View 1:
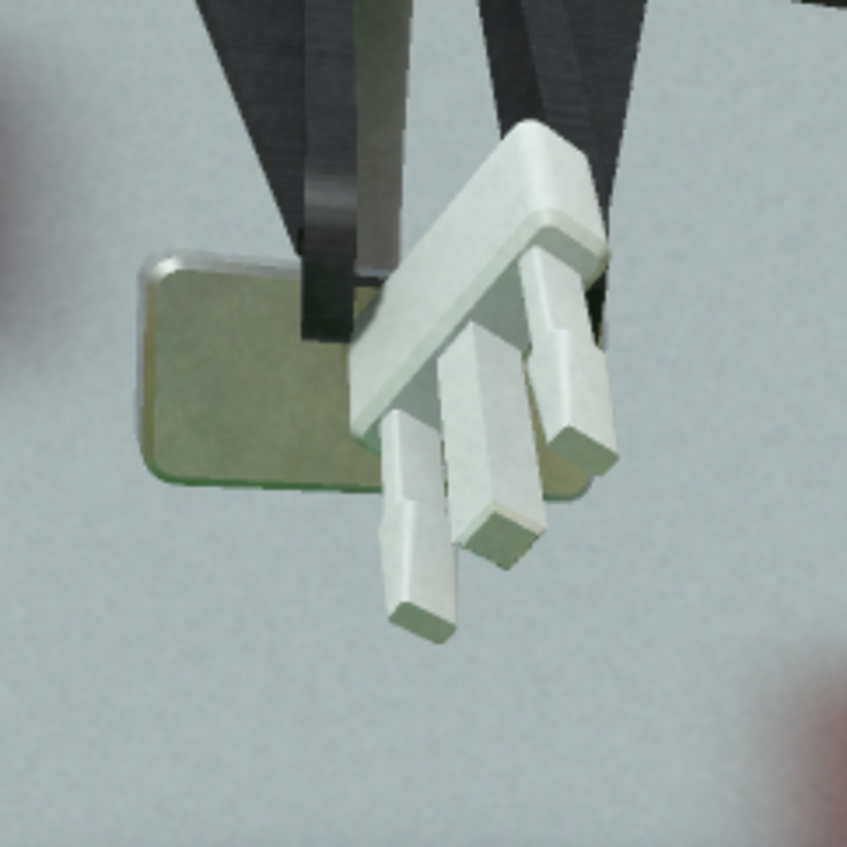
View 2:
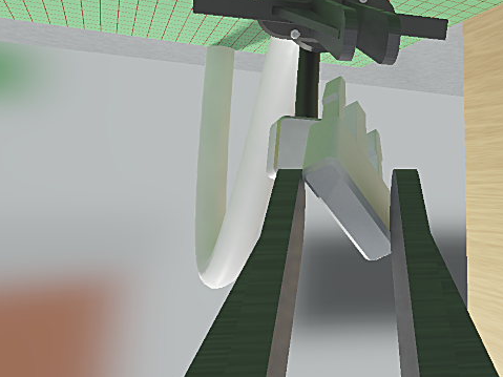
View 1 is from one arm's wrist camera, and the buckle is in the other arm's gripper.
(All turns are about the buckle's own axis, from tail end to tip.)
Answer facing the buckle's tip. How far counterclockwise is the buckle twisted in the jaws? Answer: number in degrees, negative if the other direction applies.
-31
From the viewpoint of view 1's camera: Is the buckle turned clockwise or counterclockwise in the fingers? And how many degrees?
Clockwise, 31°
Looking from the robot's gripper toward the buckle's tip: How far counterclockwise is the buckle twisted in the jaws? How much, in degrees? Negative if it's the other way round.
31
